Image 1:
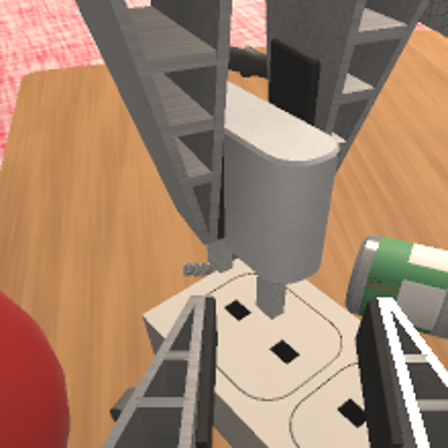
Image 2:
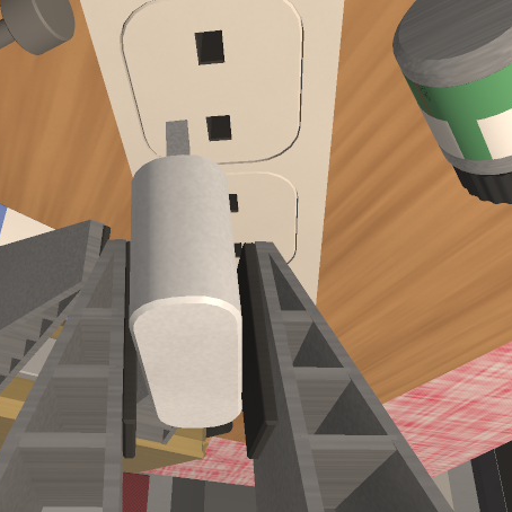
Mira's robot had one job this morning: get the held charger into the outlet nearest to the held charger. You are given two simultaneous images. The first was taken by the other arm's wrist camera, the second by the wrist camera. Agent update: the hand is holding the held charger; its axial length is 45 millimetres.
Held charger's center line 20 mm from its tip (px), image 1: (244, 222)
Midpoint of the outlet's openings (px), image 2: (214, 91)
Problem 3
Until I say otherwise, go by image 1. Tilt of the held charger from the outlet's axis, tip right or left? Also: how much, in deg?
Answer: 3° left
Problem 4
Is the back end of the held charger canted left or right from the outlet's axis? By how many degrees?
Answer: 3° right
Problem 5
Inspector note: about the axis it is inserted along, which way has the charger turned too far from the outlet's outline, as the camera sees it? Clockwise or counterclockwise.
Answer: clockwise
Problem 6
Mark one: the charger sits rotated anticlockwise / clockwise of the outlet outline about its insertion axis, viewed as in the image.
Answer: clockwise
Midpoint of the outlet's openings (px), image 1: (260, 330)
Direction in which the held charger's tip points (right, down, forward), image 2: [0.00, -0.82, 0.57]
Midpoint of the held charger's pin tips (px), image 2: (182, 174)
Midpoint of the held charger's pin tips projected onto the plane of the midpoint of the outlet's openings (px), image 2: (188, 95)
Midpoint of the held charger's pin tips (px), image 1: (243, 287)
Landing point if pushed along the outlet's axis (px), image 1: (247, 341)
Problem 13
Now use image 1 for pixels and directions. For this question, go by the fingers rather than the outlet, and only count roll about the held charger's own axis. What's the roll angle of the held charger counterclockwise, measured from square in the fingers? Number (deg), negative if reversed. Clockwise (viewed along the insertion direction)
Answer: 9
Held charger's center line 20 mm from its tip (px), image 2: (186, 252)
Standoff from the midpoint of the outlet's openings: 23.2 mm
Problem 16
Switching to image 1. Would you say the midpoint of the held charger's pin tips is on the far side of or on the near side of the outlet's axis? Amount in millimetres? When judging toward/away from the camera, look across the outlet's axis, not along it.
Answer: 4.2 mm to the near side
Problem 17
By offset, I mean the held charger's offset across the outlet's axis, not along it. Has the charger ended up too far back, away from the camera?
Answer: No
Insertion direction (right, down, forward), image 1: [0.03, 0.63, 0.78]
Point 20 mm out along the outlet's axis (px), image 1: (259, 284)
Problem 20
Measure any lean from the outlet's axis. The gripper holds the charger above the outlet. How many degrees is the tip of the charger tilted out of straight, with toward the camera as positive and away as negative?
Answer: +5°
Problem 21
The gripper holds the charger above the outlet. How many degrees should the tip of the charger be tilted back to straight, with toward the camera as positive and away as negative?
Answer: -5°
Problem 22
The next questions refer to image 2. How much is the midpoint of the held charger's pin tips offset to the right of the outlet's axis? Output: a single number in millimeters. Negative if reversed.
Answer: -5.7
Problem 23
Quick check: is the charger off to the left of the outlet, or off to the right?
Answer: It's off to the left.
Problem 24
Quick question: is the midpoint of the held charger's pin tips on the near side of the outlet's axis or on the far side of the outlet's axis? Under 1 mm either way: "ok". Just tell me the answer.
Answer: Far side
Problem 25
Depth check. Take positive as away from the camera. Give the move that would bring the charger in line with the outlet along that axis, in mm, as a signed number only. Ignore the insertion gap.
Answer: -1.6
